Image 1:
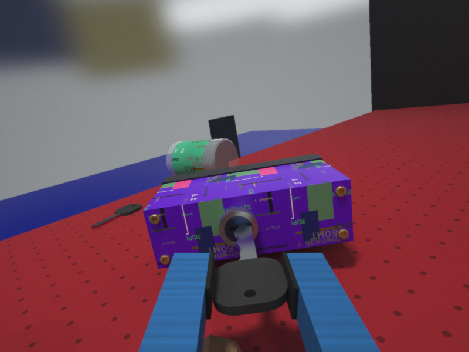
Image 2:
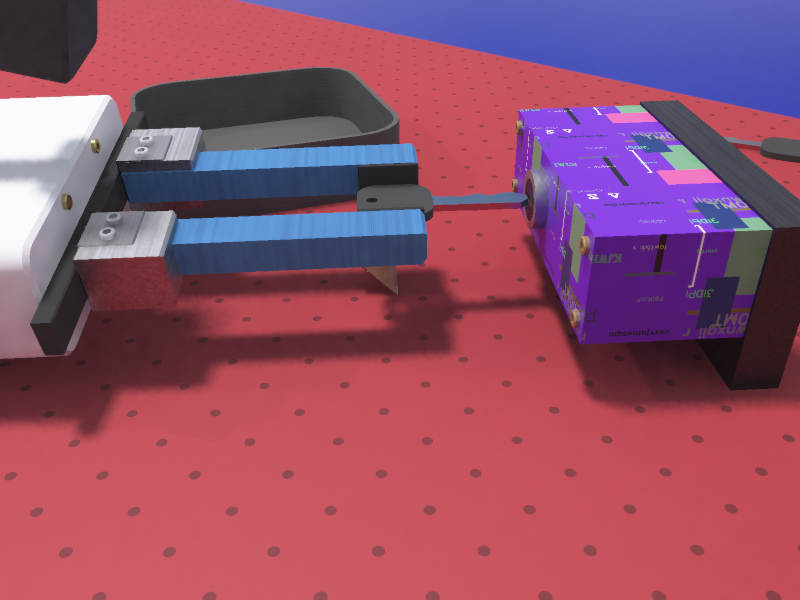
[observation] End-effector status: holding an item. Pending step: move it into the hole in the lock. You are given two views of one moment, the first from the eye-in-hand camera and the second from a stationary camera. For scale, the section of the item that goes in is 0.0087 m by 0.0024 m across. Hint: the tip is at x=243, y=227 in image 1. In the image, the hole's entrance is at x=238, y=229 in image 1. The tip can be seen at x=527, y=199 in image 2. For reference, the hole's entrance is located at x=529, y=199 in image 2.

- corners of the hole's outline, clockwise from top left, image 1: x=229, y=228, x=246, y=225, x=247, y=230, x=230, y=232
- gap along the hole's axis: 1 mm
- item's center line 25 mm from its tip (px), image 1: x=245, y=252
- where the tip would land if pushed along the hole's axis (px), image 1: x=242, y=226
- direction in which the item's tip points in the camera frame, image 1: [0.00, -0.26, 0.97]
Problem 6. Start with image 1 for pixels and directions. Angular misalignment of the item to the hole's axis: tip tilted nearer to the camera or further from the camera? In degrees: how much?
1° further
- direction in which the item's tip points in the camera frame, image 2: [1.00, -0.04, 0.04]
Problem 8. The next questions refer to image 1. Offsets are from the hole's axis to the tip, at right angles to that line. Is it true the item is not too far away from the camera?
Yes
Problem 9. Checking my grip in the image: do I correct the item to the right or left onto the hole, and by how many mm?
Left, 2 mm
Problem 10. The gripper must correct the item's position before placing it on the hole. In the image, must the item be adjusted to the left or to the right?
To the left
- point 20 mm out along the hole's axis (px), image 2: x=472, y=201
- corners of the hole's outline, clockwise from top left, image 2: x=526, y=190, x=532, y=201, x=531, y=208, x=526, y=197
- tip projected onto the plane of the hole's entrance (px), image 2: x=530, y=199
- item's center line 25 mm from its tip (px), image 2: x=454, y=202
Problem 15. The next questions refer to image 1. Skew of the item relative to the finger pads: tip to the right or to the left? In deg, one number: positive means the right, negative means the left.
0
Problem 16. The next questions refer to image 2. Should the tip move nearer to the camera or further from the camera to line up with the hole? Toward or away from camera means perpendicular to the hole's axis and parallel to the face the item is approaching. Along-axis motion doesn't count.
further
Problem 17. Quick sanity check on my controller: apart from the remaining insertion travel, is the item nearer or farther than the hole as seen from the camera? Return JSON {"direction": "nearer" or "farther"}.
{"direction": "nearer"}
